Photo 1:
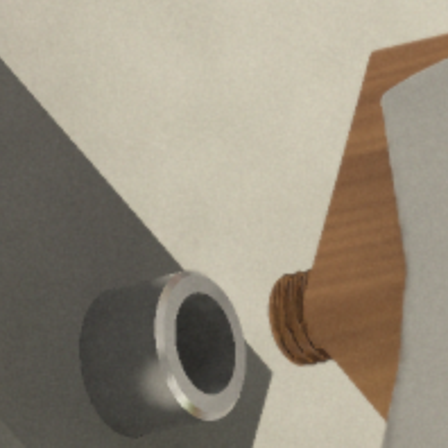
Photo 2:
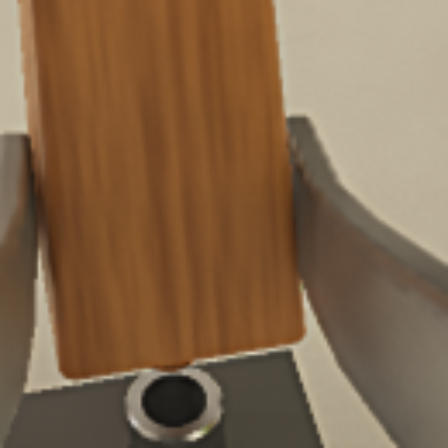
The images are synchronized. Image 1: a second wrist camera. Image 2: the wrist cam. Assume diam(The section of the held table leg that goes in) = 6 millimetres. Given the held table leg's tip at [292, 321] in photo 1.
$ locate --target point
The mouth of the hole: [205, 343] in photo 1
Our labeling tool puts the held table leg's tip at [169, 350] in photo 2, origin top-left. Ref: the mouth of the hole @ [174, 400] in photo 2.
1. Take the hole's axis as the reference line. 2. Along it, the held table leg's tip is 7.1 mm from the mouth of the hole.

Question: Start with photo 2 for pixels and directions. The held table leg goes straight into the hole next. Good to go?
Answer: Yes. It's lined up and straight, so guide it straight in.
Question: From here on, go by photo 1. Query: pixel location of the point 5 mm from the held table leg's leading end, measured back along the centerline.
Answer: [356, 305]
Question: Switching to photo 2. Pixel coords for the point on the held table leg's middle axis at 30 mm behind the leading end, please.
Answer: [149, 113]
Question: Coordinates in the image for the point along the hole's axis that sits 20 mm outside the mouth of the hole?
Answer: [161, 255]
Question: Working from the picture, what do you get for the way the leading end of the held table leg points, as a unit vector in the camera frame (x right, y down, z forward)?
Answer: [0.10, 0.84, 0.53]
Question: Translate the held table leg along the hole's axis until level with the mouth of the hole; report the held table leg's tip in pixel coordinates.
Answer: [173, 399]
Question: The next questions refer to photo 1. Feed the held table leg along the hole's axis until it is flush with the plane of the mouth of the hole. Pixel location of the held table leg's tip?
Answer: [206, 341]
